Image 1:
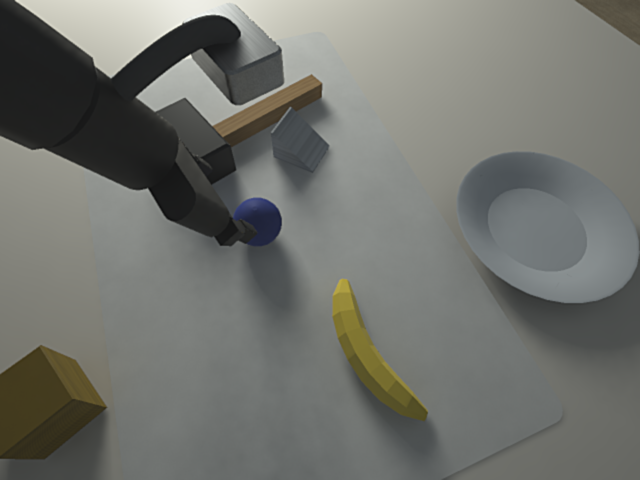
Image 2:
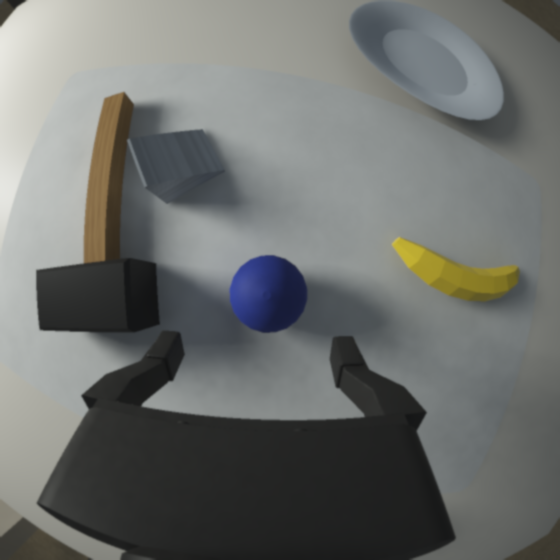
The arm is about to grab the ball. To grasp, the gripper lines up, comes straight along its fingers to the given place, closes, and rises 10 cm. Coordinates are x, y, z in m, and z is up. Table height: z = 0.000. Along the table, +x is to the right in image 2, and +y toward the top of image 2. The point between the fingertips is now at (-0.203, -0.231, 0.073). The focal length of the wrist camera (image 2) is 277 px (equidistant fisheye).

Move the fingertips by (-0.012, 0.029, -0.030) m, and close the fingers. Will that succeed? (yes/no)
no

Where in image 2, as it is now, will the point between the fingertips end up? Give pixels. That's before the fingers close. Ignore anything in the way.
(238, 283)

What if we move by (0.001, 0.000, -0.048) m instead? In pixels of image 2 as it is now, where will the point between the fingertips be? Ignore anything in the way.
(264, 331)

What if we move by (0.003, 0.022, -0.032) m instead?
(265, 297)

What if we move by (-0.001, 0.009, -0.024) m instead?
(257, 321)

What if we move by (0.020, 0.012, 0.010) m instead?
(301, 325)

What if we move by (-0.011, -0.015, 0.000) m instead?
(232, 378)

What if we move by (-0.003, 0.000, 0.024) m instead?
(241, 361)

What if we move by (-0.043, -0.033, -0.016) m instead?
(182, 395)

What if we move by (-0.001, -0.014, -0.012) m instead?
(256, 368)
